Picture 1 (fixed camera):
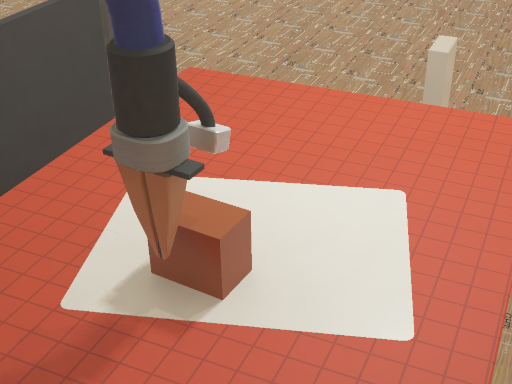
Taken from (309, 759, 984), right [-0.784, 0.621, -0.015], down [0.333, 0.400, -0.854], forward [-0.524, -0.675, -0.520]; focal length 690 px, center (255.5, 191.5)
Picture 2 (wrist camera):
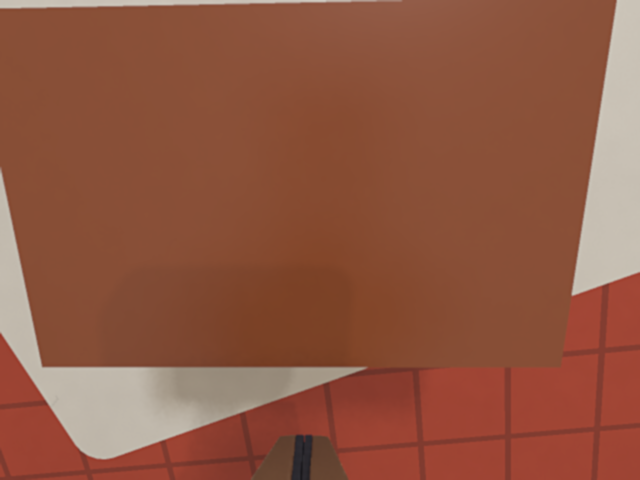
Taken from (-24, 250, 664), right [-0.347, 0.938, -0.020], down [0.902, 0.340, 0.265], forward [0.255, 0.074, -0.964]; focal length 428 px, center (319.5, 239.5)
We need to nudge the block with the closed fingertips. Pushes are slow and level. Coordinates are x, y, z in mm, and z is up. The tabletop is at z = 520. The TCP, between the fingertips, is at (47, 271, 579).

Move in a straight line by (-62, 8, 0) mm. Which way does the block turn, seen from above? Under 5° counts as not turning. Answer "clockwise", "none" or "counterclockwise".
counterclockwise

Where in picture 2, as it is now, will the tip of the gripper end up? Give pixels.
(444, 214)
